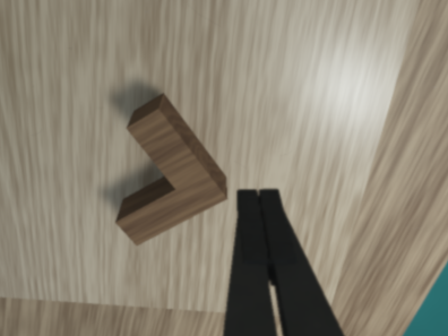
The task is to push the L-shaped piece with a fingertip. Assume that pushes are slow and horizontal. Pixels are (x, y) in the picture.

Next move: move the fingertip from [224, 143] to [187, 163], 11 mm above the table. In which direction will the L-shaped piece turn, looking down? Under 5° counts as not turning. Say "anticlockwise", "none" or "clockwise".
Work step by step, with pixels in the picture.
In the picture, it goes mostly left.
The center of mass is at [171, 175].
The push's line passes through the center of mass.
Pushing left, through the center of mass, slides it with almost no turn.
Answer: none
